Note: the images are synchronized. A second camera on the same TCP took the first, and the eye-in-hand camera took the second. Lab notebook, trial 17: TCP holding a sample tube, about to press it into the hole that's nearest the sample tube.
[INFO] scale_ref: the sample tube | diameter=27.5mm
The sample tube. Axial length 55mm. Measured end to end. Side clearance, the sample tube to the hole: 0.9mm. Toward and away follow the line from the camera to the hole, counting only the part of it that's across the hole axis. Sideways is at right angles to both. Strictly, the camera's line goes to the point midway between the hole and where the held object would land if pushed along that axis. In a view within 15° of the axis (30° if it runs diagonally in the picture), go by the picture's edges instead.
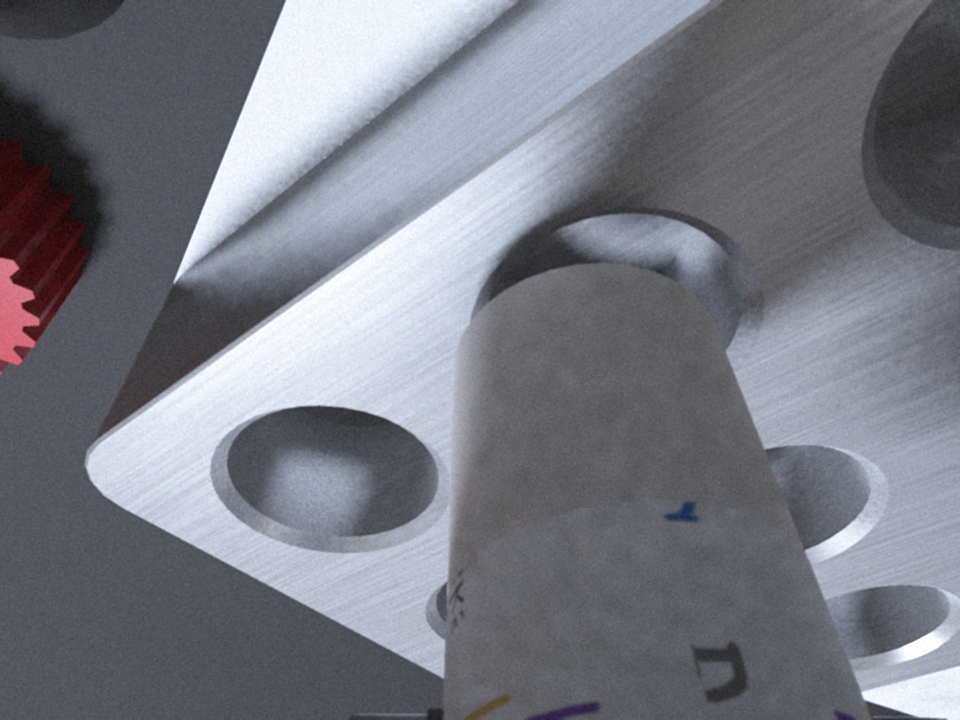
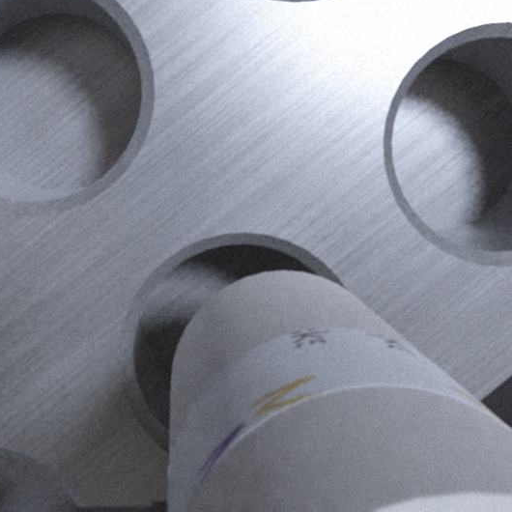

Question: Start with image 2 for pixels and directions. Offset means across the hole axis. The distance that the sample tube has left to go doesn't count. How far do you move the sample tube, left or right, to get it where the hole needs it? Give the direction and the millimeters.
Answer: 4 mm left
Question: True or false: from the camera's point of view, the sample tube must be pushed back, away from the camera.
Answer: False
